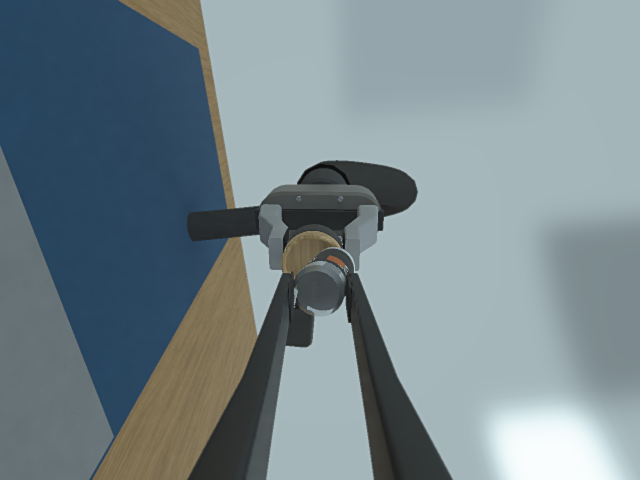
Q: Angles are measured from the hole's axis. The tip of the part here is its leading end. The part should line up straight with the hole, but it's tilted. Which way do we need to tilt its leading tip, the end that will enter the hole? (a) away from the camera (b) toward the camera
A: b

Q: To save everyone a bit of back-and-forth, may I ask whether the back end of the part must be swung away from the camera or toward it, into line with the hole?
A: Away

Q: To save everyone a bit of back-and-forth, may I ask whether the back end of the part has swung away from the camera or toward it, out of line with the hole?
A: Toward

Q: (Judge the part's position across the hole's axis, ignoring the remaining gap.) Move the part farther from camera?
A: Yes

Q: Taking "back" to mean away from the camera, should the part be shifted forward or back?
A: back

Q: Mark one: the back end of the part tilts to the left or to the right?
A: left

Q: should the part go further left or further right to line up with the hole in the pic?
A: further left
